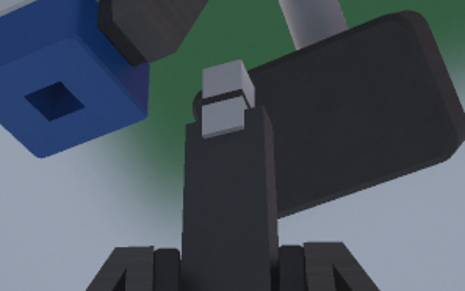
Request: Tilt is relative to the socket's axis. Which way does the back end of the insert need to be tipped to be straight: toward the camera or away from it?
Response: The back end needs to be tipped away from the camera.
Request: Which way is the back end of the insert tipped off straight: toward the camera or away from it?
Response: The back end is tipped toward the camera.
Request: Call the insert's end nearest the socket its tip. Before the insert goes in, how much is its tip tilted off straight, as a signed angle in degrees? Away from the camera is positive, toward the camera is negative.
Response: +3°
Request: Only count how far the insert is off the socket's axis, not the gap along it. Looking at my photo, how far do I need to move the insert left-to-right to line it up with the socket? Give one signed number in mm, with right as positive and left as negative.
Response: -21 mm
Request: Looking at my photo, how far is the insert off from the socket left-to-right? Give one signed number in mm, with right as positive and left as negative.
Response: +21 mm
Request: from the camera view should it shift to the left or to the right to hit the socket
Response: to the left
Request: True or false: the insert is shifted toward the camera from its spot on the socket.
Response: True
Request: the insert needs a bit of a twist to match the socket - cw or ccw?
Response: ccw
